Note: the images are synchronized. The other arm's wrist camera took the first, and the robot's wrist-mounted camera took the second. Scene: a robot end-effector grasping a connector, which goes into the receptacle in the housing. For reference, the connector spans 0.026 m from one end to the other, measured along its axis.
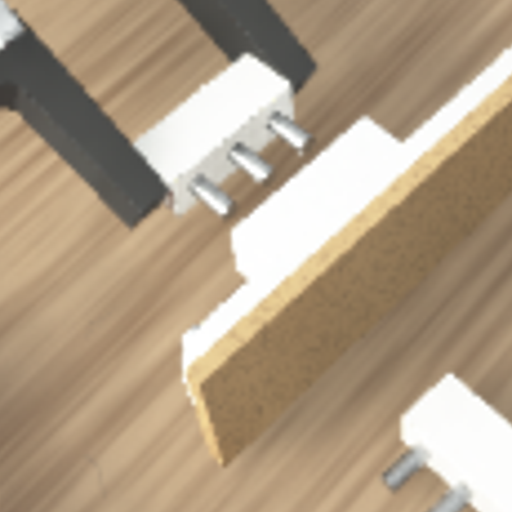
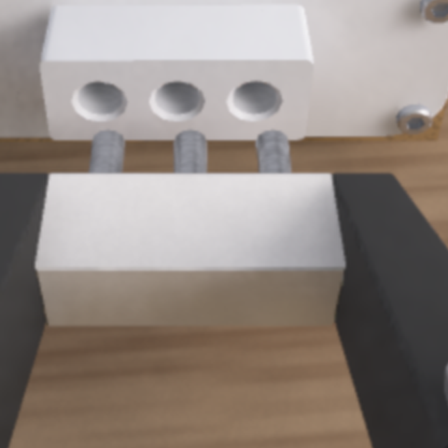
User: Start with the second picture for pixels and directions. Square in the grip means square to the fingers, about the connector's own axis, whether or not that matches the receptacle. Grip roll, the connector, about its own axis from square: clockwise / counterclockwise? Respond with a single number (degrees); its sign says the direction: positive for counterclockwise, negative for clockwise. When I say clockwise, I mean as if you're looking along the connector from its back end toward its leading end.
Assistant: 0.0
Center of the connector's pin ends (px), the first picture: [270, 178]
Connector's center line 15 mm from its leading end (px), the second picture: [190, 226]
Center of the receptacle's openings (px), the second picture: [177, 101]
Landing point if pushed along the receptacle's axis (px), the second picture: [190, 101]
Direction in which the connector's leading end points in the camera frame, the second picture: [0.00, -0.65, 0.76]
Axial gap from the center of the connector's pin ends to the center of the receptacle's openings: 8.2 mm

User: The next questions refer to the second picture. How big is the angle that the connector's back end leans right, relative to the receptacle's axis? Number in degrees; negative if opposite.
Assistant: -0.2
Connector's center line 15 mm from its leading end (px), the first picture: [224, 142]
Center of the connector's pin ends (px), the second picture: [190, 140]
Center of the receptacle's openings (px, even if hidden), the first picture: [302, 193]

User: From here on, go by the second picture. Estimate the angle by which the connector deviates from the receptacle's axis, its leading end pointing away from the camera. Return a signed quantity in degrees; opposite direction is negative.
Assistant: -2.4
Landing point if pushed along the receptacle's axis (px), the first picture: [296, 199]
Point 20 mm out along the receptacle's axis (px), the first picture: [239, 143]

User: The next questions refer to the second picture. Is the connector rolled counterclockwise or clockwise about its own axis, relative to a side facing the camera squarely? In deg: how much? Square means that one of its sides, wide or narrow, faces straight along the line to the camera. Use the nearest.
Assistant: 0.0°
